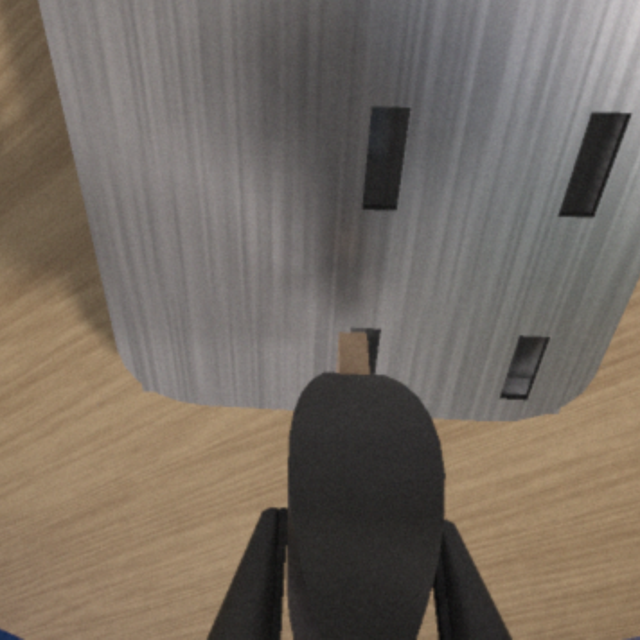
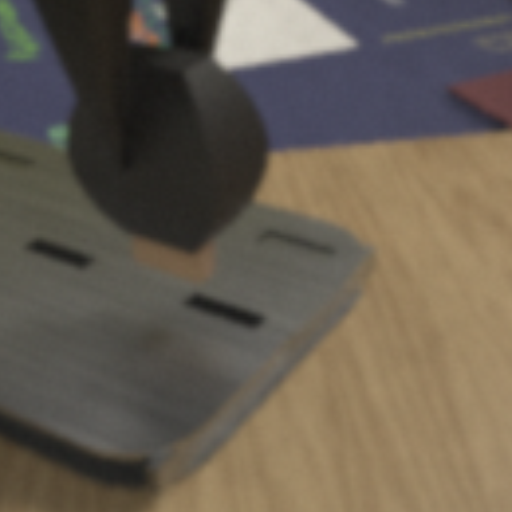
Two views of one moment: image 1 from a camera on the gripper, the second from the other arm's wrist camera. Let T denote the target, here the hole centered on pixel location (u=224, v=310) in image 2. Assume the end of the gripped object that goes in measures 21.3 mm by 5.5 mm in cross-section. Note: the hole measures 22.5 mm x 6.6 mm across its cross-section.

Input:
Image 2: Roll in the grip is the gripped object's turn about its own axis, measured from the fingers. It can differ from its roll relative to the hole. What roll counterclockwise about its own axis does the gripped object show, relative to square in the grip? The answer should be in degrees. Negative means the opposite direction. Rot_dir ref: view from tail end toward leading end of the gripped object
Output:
0

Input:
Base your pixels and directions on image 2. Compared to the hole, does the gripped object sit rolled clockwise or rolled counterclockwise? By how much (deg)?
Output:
0°

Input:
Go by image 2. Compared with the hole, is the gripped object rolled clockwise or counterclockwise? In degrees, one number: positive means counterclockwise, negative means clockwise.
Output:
0

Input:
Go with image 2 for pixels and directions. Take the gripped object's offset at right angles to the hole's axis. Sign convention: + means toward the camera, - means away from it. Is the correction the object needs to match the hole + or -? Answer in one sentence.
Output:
The correction is +.

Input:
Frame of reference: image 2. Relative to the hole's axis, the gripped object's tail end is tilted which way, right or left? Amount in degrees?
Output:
right, 1°

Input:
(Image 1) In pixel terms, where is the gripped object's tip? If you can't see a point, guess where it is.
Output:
x=349, y=364

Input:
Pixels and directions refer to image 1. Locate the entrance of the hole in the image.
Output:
x=362, y=361

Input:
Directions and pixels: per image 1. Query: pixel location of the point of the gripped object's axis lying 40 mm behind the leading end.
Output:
x=357, y=563

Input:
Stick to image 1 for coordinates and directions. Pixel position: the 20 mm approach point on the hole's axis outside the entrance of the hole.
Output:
x=365, y=436

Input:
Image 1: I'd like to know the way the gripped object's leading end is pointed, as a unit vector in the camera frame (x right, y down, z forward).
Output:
[0.07, -0.62, 0.78]

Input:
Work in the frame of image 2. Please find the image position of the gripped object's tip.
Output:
x=173, y=268

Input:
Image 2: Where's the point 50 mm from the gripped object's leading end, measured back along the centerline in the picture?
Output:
x=162, y=83

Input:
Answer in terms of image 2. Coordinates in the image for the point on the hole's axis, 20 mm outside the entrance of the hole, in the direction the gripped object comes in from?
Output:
x=221, y=244

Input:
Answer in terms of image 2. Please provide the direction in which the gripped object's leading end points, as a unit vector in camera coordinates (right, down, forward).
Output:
[0.04, 0.83, 0.56]

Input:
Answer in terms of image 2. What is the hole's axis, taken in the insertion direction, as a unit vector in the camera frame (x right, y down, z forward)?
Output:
[0.06, 0.83, 0.56]

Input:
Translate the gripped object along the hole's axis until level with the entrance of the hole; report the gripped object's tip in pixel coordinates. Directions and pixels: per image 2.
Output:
x=176, y=304

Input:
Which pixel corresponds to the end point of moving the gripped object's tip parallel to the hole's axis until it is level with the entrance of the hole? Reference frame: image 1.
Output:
x=348, y=324

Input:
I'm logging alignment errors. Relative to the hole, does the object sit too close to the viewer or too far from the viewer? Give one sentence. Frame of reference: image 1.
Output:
It sits too close to the viewer.

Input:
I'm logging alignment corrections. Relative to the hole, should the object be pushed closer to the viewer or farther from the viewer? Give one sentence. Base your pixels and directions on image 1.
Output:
It should be pushed farther from the viewer.
